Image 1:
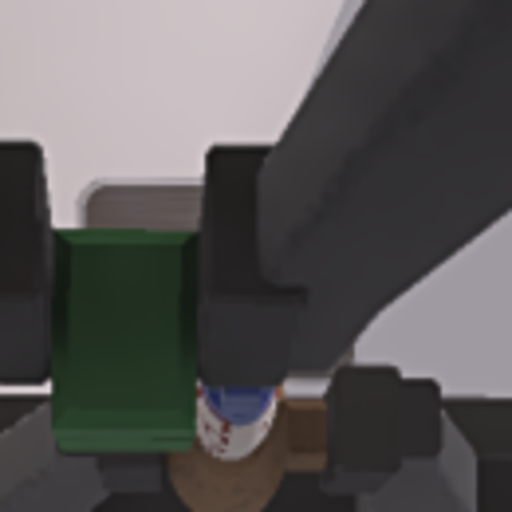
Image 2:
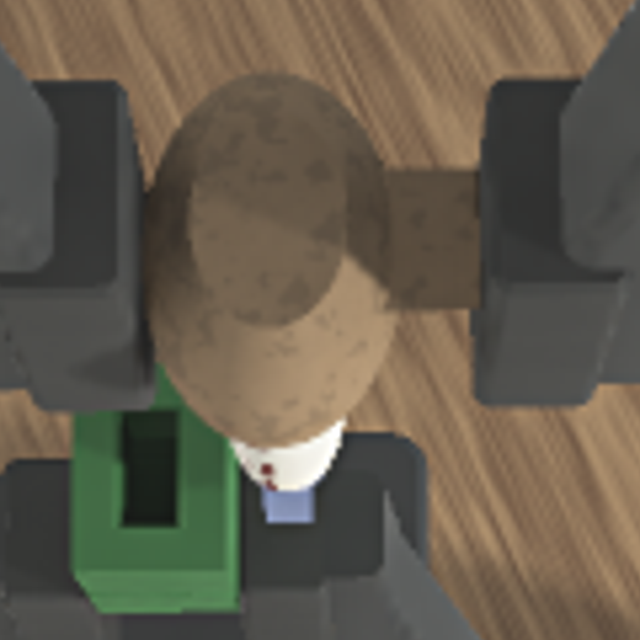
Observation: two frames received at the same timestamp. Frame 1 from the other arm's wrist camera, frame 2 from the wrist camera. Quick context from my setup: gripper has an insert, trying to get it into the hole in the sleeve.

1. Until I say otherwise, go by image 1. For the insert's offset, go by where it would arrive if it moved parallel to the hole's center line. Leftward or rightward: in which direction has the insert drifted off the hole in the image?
Rightward
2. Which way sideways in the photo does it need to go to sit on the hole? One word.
left
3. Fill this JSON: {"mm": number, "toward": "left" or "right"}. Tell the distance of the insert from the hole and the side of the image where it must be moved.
{"mm": 10.7, "toward": "left"}
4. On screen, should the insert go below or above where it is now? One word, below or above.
below
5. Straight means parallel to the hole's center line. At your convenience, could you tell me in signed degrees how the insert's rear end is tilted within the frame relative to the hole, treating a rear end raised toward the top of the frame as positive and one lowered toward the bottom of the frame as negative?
-2°
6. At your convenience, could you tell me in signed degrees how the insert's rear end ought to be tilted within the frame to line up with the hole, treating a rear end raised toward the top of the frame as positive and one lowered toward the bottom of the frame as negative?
+2°
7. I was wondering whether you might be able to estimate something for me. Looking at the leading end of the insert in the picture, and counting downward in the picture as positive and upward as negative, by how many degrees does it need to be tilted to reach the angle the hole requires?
+2°
